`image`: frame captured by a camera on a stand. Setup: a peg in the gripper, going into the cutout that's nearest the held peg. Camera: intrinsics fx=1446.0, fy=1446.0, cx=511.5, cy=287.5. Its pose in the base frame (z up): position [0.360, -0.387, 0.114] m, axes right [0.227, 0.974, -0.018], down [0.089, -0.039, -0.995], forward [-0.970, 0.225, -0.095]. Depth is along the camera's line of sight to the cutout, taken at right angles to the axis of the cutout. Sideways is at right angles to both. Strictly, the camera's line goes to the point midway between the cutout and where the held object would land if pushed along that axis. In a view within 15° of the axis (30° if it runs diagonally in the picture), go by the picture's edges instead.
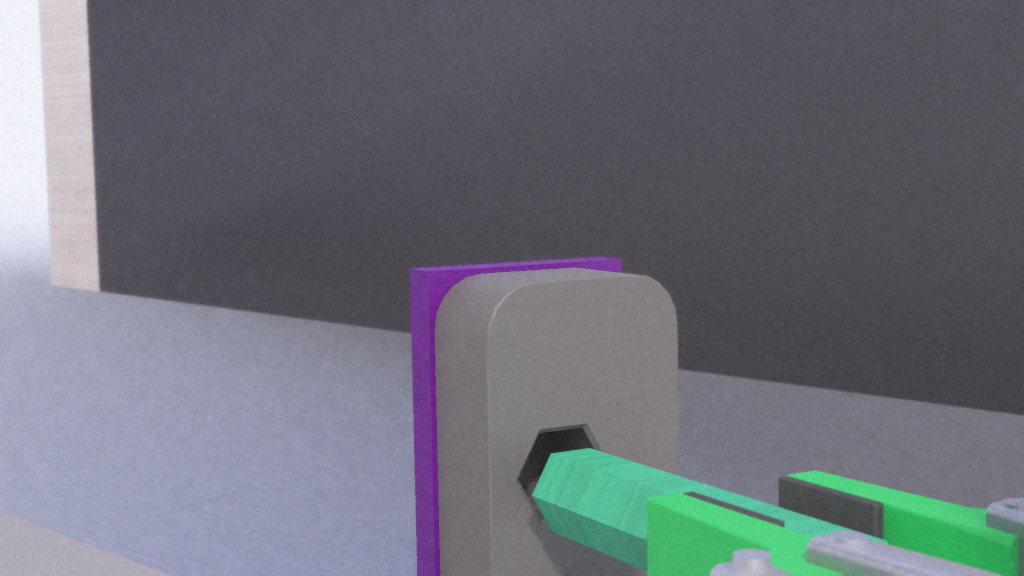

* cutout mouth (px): (564, 474)
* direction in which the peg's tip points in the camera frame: [-0.50, -0.07, 0.86]
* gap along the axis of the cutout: 8.8 mm
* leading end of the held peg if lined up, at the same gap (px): (589, 483)
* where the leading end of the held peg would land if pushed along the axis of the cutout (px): (543, 479)
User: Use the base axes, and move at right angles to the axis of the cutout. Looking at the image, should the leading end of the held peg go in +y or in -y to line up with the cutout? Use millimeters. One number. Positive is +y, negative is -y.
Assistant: 4.4
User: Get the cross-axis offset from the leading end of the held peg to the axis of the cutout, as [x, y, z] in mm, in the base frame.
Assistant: [-1.3, 4.4, 0.4]
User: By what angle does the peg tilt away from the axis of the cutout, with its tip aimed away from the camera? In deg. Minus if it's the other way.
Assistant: 0
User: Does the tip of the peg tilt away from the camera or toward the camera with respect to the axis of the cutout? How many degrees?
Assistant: 0°
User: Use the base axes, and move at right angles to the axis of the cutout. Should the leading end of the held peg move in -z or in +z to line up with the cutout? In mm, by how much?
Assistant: +z, 0.4 mm
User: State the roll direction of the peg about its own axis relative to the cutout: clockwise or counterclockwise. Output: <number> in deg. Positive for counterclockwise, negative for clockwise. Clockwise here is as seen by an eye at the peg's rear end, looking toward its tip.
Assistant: 0
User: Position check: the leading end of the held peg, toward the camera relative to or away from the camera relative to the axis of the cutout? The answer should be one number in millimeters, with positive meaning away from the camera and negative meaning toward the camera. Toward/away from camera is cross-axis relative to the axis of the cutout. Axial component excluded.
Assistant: -4.1
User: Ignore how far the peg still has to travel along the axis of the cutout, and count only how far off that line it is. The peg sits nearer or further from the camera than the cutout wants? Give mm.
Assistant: Nearer, 4.1 mm.
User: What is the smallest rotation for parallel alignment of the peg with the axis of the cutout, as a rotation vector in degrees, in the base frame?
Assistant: [0, 0, 0]
